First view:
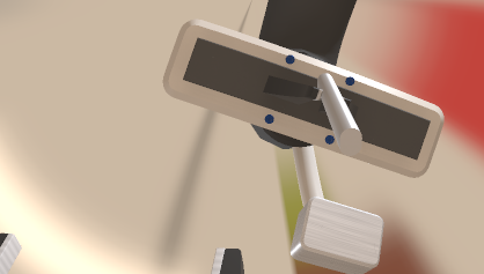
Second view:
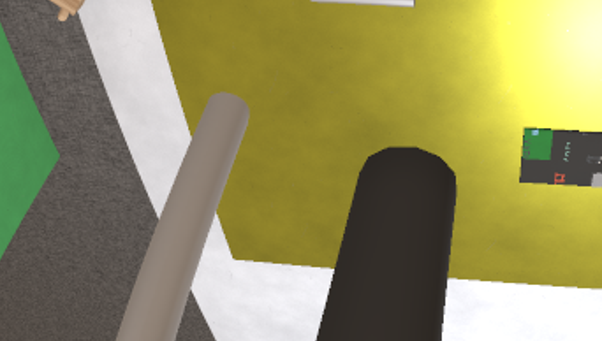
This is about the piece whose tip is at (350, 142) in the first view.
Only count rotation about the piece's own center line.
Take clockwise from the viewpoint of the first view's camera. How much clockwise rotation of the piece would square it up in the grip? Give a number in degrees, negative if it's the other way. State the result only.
20
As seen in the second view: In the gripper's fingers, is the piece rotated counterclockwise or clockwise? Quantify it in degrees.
clockwise, 20°
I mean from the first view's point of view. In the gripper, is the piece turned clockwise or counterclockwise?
counterclockwise
